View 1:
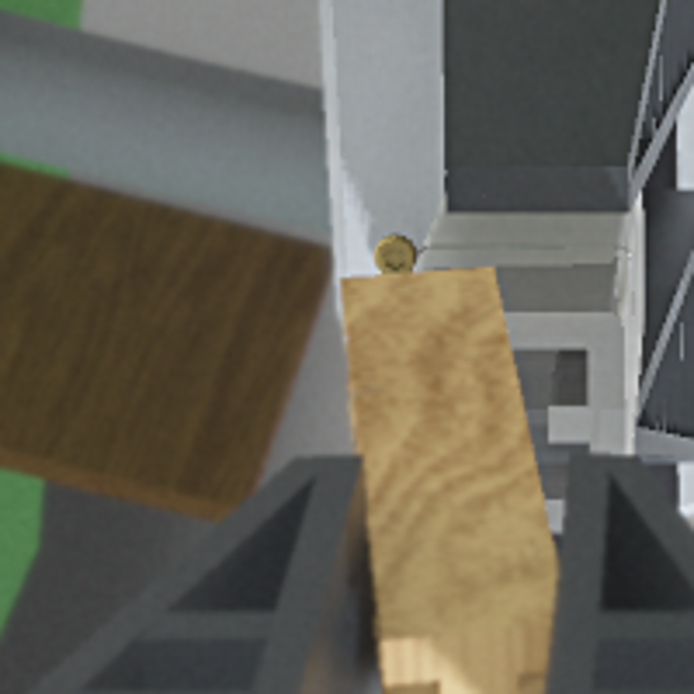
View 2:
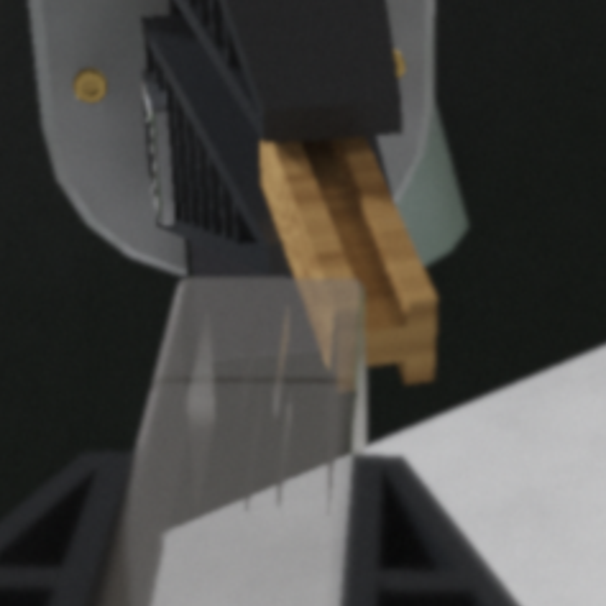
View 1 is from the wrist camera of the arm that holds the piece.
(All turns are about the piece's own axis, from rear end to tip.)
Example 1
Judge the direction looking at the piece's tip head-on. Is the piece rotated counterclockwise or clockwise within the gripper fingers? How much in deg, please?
1 degree counterclockwise
